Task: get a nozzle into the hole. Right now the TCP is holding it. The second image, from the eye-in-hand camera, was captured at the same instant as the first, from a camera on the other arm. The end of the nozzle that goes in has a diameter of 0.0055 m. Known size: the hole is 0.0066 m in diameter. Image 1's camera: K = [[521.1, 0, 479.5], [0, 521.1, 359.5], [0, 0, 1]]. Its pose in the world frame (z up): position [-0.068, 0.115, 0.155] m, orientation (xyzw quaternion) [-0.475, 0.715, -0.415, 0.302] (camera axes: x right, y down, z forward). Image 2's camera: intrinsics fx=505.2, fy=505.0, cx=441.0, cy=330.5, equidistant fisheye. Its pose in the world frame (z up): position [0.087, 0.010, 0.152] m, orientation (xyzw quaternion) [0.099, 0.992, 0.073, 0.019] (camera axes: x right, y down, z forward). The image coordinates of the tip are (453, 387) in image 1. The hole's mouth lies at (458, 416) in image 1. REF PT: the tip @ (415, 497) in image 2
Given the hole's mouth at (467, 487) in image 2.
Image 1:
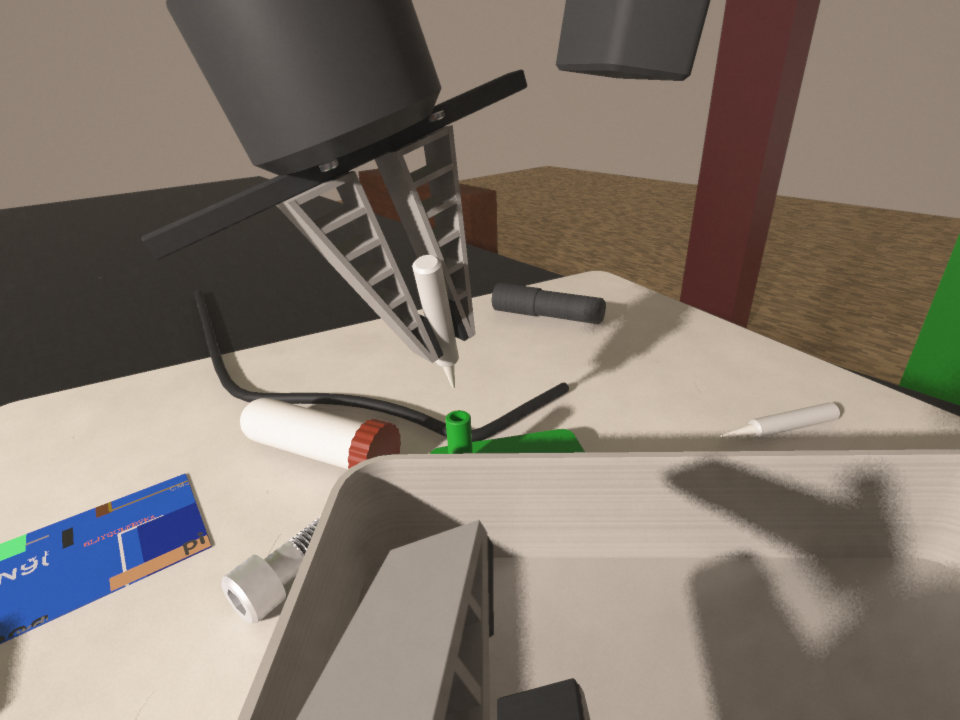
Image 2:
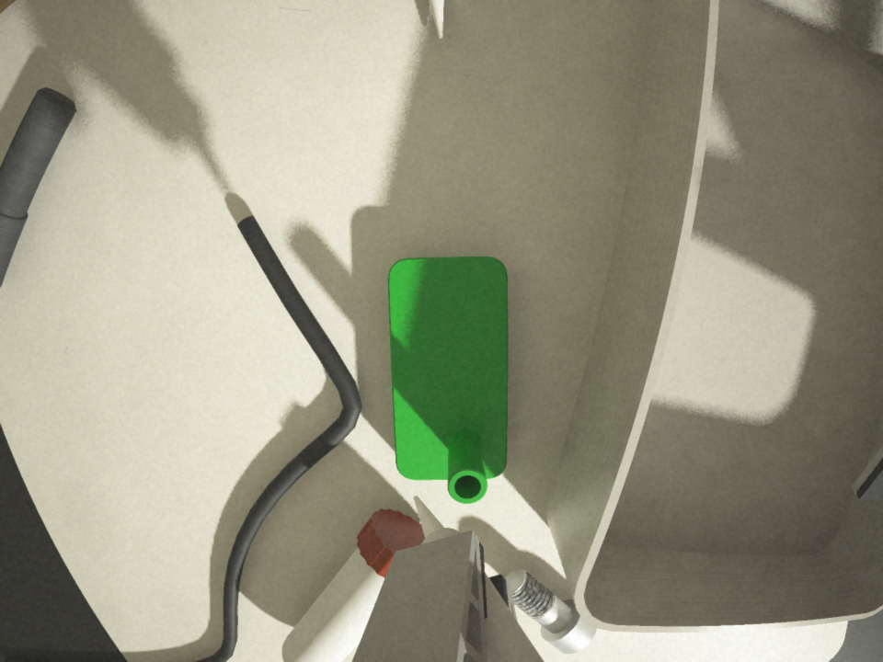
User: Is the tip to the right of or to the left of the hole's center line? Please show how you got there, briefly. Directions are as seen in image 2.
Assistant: Tip at (415, 497), hole at (467, 487)
Gap along the axis ≈ 6.2 mm
Pushed straight in, it lands at (417, 486)
Its miss has a component of 50.1 px to the left
Scale that way ≈ 4.1 px/mm
Offset = 50.1 / 4.1 = 12.2 mm
Answer: Left
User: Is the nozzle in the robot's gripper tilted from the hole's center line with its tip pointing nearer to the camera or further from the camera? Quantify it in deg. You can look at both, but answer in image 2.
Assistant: Nearer, 7°
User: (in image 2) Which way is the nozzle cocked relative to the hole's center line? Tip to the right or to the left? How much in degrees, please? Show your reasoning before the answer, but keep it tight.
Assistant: Tip at (415, 497)
30 mm back along its center line: (462, 581)
If it were straight, that would be at (404, 571)
The difference has a component of 58.4 px to the right
At about 5.47 px/mm, that's 58.4 / 5.47 = 10.7 mm
Its tail end leans asin(10.7 / 30) = 21° that way, so its tip points to the left
Answer: Left, 21°
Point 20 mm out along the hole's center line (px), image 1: (455, 372)
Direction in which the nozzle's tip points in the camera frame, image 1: [0.09, 0.64, 0.76]
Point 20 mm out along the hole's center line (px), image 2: (469, 528)
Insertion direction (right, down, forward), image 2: [0.02, -0.15, 0.99]
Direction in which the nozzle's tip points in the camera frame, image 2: [-0.33, -0.26, 0.91]
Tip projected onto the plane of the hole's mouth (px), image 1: (454, 400)
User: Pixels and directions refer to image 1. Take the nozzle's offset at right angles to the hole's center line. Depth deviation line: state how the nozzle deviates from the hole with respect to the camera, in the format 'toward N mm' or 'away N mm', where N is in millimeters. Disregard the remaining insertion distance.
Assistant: away 12.2 mm
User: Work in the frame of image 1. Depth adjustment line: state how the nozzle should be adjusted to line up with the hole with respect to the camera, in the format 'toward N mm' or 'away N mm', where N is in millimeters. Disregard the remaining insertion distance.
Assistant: toward 12.2 mm
